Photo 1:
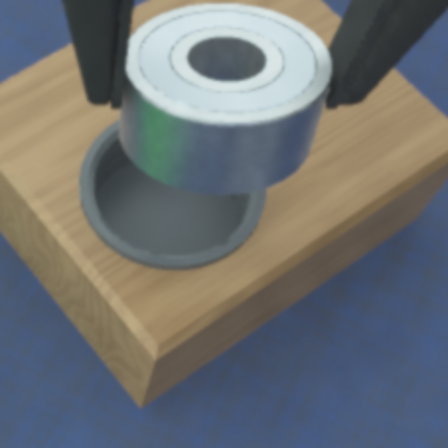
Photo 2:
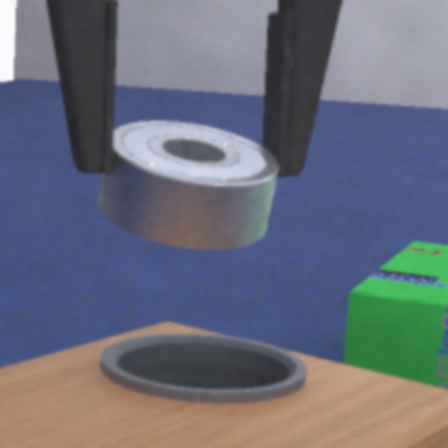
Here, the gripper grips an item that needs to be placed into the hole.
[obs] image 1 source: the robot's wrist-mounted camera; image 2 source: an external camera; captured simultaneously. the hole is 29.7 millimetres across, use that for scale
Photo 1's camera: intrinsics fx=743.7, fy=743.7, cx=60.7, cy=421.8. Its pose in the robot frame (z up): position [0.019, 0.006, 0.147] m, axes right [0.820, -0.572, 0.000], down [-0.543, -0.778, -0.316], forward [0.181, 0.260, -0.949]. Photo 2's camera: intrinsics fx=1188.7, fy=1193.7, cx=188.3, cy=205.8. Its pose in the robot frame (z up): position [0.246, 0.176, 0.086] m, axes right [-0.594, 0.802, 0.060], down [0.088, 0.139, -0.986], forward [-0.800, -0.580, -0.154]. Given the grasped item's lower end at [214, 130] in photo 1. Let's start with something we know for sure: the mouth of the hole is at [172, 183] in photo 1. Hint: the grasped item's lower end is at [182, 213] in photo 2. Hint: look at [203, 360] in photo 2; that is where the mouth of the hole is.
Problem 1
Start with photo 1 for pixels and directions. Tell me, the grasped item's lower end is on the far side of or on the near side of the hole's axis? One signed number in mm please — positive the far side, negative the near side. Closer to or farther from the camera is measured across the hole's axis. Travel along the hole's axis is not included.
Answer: -7.0
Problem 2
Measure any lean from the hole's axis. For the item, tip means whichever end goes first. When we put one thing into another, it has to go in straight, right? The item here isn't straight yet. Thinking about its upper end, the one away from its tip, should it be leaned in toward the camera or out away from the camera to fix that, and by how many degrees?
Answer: In toward the camera, 13 degrees.
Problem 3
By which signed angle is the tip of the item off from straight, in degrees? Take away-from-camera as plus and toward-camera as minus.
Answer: -13°
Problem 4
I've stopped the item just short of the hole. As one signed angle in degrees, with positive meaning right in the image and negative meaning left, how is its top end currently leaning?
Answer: -5°
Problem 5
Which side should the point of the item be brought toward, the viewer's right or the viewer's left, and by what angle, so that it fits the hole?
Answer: The viewer's left, 5°
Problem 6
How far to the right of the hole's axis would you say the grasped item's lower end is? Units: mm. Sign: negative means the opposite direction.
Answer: 4.6
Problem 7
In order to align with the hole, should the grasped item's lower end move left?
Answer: Yes
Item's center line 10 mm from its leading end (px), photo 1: [224, 69]
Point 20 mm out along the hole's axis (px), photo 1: [190, 106]
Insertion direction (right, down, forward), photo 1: [0.00, 0.32, 0.95]
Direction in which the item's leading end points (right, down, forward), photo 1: [0.03, 0.54, 0.84]
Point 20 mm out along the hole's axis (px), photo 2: [211, 244]
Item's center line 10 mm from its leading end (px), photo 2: [192, 159]
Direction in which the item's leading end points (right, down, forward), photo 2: [-0.16, 0.91, 0.37]
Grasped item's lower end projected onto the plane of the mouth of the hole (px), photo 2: [174, 348]
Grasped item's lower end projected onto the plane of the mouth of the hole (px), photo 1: [189, 220]
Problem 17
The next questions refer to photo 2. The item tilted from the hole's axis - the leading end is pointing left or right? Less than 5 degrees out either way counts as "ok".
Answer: Left
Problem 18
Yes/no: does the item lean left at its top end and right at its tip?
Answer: no
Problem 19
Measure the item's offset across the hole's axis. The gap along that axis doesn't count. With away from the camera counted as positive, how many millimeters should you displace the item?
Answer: -6.7 mm
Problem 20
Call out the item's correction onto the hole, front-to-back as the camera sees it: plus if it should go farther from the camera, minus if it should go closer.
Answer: -6.7 mm
